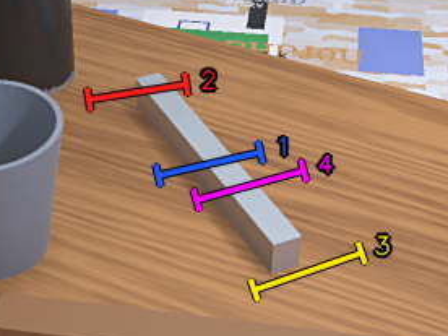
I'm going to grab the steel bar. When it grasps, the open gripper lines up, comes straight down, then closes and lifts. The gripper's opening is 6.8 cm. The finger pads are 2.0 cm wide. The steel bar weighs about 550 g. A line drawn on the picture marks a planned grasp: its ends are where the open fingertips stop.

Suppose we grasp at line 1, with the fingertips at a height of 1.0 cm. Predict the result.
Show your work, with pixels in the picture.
Open fingertips: [158, 175] and [260, 152]
Way in: clear.
The fingers overlap it by 1.2 cm from their tips.
Width at the pads: 1.8 cm
Once gripped, the pads press on it head-on.
Weight: about 550 g
Center of mass: [209, 163], 0.1 cm horizontally from the middle of where it's gripped
The pads can hold that.
Answer: It's held firmly, and lifts cleanly.
